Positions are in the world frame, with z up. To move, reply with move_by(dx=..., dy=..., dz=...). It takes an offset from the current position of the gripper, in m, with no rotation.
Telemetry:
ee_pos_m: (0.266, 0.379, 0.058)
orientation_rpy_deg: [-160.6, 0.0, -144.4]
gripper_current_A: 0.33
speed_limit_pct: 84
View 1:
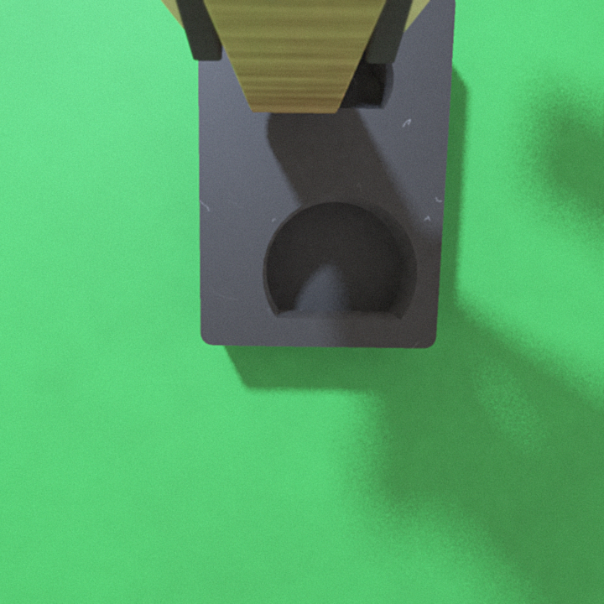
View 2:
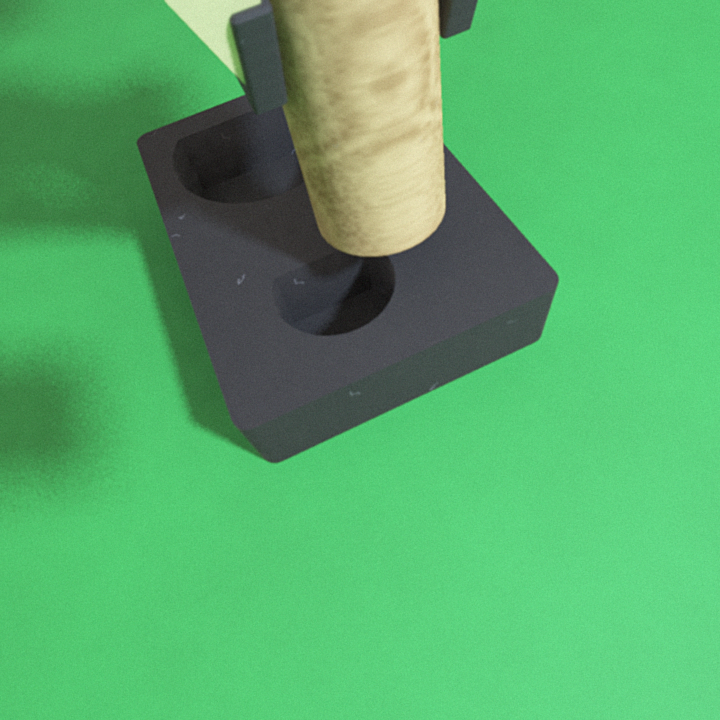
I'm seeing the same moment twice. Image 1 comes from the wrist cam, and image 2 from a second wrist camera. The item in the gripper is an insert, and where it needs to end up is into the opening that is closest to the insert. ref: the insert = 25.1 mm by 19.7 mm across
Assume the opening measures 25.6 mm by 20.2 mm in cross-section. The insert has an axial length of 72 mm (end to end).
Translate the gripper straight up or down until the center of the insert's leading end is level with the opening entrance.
move_by(dx=0.000, dy=0.000, dz=-0.009)
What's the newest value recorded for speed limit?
84%
